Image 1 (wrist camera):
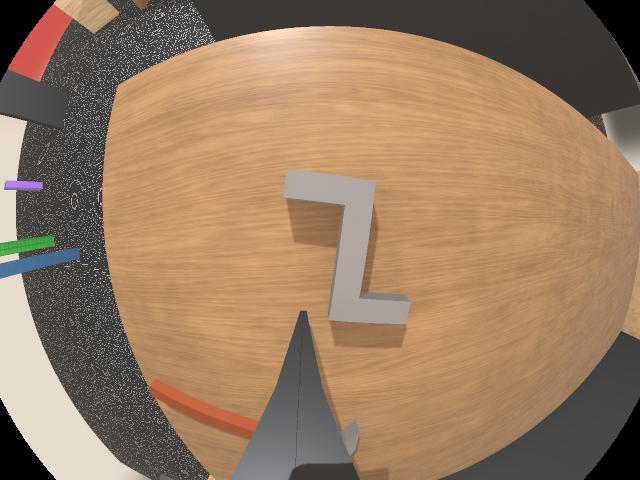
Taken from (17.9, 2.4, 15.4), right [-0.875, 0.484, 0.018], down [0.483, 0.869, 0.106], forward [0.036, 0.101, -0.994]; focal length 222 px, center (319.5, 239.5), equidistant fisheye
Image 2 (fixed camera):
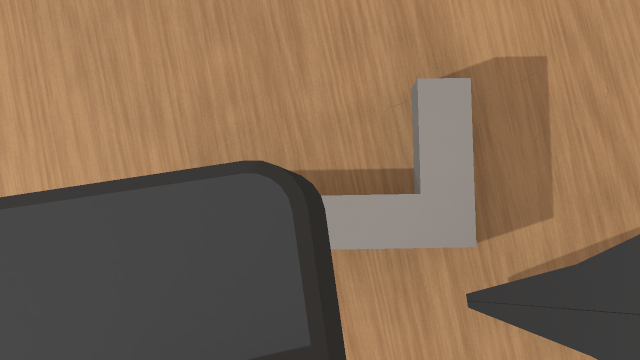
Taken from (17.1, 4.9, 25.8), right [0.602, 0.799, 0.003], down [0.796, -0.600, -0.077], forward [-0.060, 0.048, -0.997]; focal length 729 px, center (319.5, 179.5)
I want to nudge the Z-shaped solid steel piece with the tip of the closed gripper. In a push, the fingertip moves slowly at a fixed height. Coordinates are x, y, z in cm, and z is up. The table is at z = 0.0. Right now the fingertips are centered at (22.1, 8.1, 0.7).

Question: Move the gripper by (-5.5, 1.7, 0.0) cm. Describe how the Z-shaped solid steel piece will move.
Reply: It slides, and turns counterclockwise by about 30° (seen from above).

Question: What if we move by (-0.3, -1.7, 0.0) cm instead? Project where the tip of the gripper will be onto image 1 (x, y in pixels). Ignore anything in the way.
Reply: (295, 294)

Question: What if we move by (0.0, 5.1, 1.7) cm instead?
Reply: (337, 375)
